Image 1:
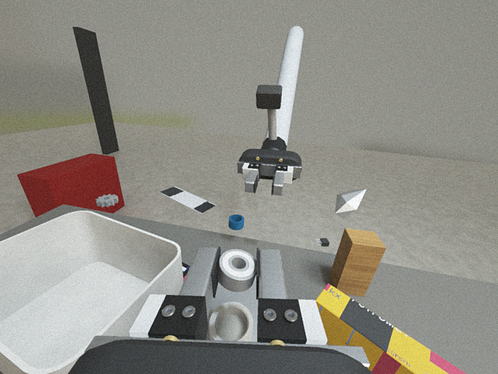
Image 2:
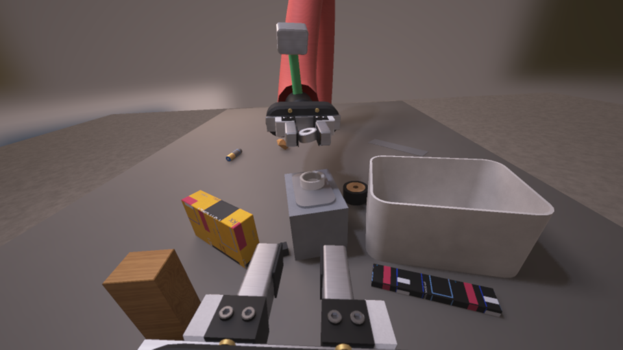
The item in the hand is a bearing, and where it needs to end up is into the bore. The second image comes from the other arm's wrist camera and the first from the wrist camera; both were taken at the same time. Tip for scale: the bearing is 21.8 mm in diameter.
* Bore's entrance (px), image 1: (231, 322)
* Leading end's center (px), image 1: (235, 274)
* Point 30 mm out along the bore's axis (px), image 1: (233, 291)
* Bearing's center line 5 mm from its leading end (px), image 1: (237, 268)
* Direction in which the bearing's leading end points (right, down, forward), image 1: [-0.22, 0.88, 0.41]
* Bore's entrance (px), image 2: (312, 176)
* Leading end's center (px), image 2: (308, 139)
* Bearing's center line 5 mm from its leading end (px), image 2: (307, 134)
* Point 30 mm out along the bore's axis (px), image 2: (310, 153)
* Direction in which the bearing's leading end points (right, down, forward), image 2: [0.20, 0.85, 0.49]
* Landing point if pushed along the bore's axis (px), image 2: (311, 175)
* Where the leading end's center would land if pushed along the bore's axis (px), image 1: (232, 325)

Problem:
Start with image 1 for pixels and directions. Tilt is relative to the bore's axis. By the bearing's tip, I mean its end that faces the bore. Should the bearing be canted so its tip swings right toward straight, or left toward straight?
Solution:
Right

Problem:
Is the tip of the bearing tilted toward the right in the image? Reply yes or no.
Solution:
no

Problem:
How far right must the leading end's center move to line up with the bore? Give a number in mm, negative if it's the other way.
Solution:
-1

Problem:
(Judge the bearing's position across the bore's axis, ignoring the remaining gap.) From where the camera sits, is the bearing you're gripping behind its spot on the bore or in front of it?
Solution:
In front

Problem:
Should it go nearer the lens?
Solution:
No

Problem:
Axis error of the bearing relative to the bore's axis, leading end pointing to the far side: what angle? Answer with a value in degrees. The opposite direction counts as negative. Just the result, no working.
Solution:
0.3

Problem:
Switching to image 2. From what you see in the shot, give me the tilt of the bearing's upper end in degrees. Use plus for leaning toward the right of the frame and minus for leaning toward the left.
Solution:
-8.7°

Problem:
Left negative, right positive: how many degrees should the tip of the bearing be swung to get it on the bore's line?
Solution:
-8.7°
